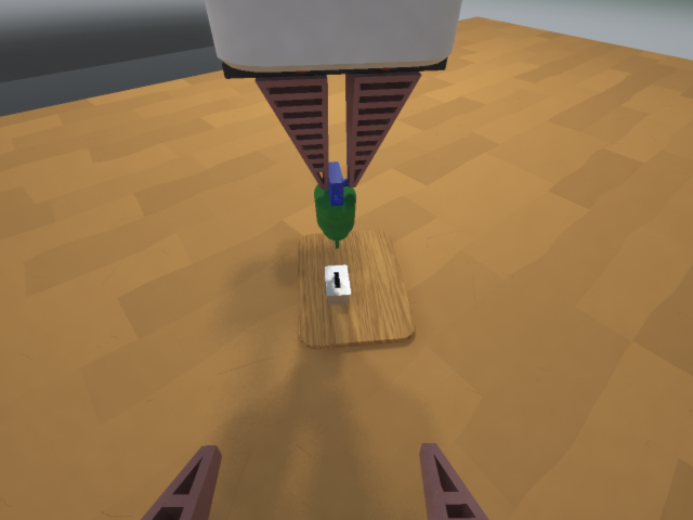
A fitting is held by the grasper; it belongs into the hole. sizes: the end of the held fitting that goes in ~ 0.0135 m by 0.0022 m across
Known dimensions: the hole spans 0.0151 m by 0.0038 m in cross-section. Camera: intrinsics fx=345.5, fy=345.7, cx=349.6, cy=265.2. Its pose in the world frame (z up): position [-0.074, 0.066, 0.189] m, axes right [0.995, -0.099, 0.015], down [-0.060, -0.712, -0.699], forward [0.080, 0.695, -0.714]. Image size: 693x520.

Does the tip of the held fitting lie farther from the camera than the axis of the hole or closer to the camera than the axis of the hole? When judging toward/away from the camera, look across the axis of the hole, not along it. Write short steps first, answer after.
Bottom at [336, 242], hole at [337, 279]
Gap along the axis ≈ 23.0 mm
Pushed straight in, it lands at [336, 266]
Its miss has a component of 13.3 px farther from the camera
Scale that way ≈ 1.05 px/mm
Offset = 13.3 / 1.05 = 12.7 mm
Final answer: Farther
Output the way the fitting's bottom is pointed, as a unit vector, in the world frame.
[0.00, 0.00, -1.00]
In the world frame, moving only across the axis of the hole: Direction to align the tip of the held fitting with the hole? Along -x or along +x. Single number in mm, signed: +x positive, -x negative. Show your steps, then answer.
Move right ≈ 0.3 mm, along [1.00, -0.06, 0.00]
Move farther from the camera ≈ -12.6 mm, along [0.06, 1.00, 0.00]
x: 0.3 × 1.0 + -12.6 × 0.06 = -0.5 mm
Final answer: -0.5
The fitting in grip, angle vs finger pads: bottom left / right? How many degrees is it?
0°
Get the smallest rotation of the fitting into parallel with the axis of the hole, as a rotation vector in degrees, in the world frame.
[0, 0, 0]
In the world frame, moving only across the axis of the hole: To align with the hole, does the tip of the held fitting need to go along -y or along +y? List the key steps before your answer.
Move right ≈ 0.3 mm, along [1.00, -0.06, 0.00]
Move farther from the camera ≈ -12.6 mm, along [0.06, 1.00, 0.00]
y: 0.3 × -0.06 + -12.6 × 1.0 = -12.6 mm
Final answer: -y
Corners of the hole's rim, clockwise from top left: [333, 272], [338, 271], [340, 288], [335, 288]
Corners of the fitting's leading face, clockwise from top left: [333, 236], [336, 235], [338, 248], [335, 248]
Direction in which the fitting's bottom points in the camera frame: [-0.01, 0.70, 0.72]
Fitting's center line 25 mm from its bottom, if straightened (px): [335, 211]
